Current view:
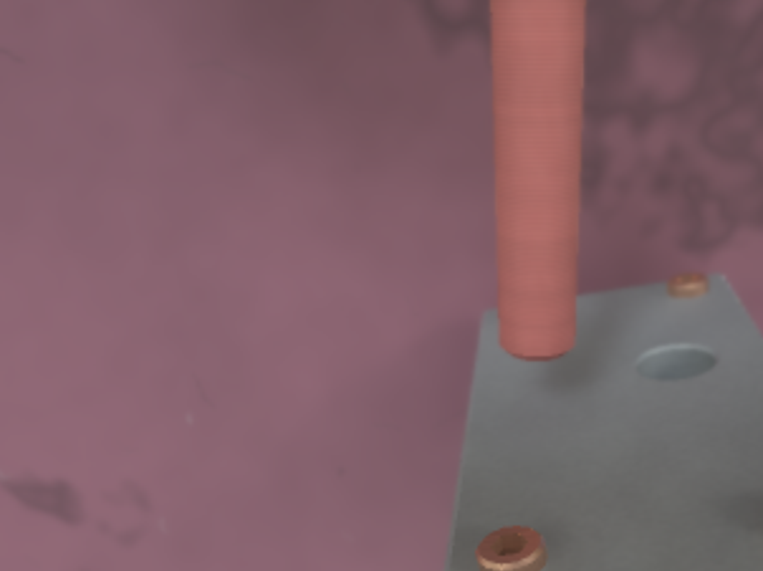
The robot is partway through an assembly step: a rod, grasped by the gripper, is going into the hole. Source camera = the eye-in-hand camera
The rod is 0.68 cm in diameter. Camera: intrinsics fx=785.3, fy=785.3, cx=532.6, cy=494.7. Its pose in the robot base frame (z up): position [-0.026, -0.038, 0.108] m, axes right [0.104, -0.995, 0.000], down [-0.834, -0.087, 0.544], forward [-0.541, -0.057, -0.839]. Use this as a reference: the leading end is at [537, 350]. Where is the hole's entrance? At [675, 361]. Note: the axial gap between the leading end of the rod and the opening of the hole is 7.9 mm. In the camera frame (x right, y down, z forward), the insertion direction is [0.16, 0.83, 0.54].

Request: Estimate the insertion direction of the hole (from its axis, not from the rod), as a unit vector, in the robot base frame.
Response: [-0.96, -0.26, 0.00]
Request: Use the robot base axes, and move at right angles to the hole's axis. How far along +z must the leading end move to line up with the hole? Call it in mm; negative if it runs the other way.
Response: -10
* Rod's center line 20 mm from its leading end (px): [537, 102]
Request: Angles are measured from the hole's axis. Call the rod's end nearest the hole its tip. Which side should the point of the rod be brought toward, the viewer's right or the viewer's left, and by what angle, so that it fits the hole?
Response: The viewer's right, 9°
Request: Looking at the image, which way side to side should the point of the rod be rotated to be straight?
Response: Right
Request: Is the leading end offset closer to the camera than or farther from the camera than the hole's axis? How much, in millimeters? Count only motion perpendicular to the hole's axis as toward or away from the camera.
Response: Closer, 11 mm
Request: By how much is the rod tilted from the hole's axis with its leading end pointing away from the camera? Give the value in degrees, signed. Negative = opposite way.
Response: -1
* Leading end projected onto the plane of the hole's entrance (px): [550, 426]
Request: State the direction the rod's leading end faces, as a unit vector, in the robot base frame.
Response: [-0.99, -0.10, 0.00]
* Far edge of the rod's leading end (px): [537, 339]
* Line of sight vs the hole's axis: 66 degrees
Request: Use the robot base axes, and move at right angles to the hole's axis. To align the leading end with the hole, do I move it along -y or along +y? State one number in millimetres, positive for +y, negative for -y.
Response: -13
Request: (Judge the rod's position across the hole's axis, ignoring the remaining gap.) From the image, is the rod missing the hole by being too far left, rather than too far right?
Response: Yes
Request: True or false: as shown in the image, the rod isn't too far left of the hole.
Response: False
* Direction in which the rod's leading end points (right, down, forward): [0.00, 0.84, 0.54]
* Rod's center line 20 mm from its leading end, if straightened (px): [495, 106]
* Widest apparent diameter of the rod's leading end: 58 px
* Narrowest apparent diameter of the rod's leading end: 22 px
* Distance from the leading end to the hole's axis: 17 mm
